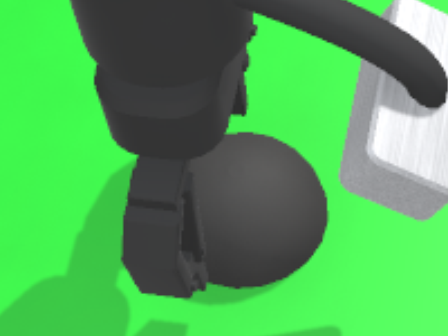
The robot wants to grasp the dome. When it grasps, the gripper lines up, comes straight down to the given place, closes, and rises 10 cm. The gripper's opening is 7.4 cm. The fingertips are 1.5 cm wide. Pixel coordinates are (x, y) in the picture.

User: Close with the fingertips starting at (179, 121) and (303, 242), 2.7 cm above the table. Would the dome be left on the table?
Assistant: Yes.
